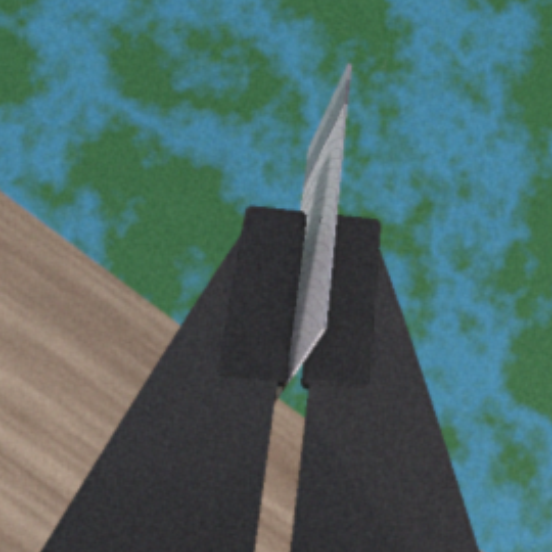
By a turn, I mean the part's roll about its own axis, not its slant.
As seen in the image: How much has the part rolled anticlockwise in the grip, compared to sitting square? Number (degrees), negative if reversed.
-13
